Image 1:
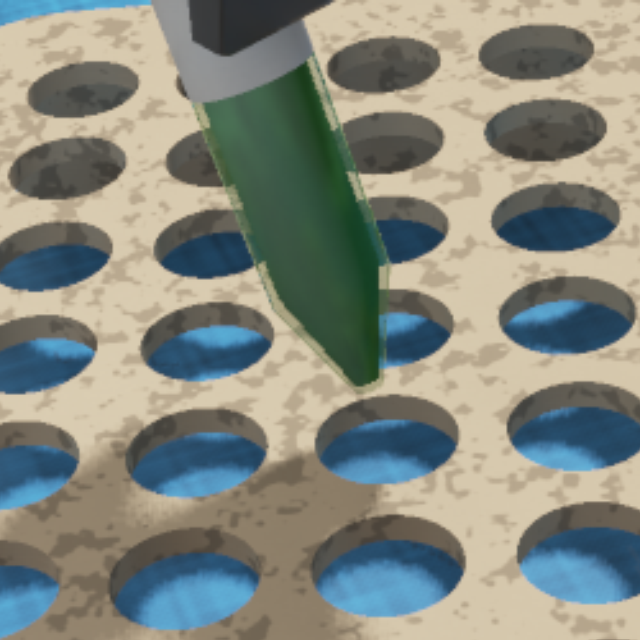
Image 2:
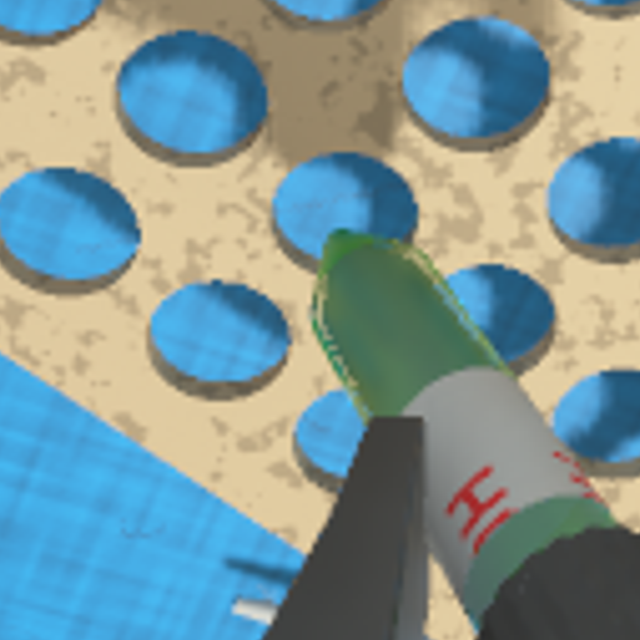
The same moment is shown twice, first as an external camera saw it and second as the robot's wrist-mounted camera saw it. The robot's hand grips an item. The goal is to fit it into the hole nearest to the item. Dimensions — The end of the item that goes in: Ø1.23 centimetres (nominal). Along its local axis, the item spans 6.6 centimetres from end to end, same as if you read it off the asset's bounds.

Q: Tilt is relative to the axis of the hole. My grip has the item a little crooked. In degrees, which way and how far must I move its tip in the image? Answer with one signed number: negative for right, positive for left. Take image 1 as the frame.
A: 14°
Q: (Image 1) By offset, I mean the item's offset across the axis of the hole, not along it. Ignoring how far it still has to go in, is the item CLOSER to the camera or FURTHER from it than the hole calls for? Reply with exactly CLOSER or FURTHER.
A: CLOSER
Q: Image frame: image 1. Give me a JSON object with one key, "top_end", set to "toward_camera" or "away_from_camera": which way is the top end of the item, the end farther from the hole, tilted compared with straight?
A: {"top_end": "away_from_camera"}
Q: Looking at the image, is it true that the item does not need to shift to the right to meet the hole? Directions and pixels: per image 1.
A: No
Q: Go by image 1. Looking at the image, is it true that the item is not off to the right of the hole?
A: Yes
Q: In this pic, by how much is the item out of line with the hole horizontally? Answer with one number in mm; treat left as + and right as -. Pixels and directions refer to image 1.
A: +1 mm
